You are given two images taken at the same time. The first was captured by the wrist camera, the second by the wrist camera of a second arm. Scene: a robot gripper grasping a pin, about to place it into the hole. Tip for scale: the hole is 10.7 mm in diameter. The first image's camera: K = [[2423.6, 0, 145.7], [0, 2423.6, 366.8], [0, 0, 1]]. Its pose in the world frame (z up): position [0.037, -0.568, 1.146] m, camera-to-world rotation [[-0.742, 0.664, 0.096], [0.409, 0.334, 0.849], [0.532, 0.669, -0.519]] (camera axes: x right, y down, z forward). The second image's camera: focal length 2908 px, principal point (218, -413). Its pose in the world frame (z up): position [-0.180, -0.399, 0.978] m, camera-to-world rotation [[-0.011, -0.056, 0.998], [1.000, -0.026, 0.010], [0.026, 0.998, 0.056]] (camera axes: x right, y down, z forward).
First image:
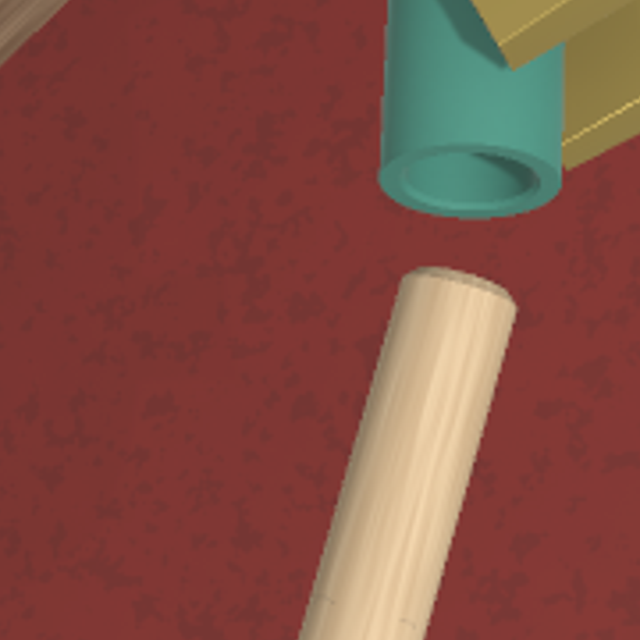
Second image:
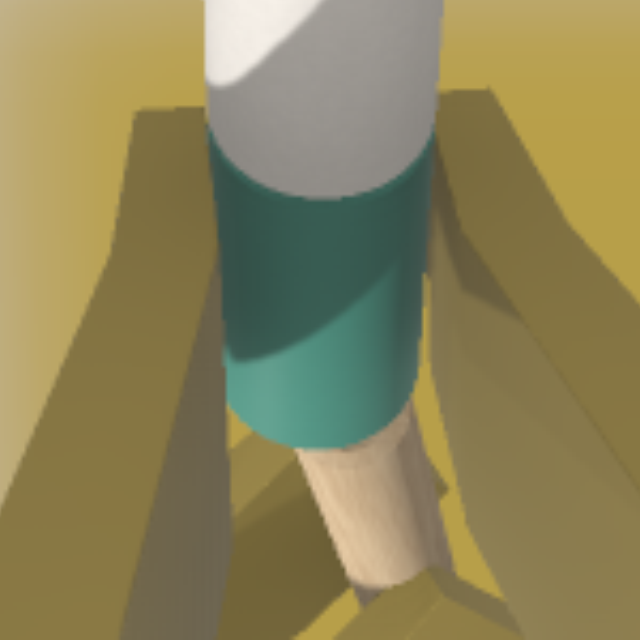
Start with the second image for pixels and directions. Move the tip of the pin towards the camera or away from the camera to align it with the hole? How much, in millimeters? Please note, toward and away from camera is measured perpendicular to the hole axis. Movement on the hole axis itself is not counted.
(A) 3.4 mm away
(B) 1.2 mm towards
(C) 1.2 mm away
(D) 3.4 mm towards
B

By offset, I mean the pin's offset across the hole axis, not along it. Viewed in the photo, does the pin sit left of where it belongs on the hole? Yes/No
No

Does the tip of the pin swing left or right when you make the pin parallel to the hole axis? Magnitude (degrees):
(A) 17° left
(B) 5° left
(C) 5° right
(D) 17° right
C

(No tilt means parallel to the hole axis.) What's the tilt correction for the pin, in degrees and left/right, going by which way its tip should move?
5° right

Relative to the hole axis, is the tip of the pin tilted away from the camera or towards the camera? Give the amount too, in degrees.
17° towards

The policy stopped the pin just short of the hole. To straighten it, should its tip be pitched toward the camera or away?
Its tip should be pitched away from the camera.
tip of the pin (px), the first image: (463, 280)
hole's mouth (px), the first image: (469, 182)
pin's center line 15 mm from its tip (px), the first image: (413, 454)
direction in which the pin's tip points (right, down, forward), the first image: [0.28, -0.95, 0.10]
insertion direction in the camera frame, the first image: [0.08, -0.94, 0.33]
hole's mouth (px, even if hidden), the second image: (316, 356)
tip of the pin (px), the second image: (345, 399)
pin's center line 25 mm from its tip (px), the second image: (370, 475)
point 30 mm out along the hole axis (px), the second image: (311, 560)
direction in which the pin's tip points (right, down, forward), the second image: [-0.12, -0.49, -0.86]
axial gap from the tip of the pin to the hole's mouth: 7.8 mm
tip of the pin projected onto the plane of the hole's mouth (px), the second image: (347, 342)
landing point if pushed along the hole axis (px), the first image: (466, 194)
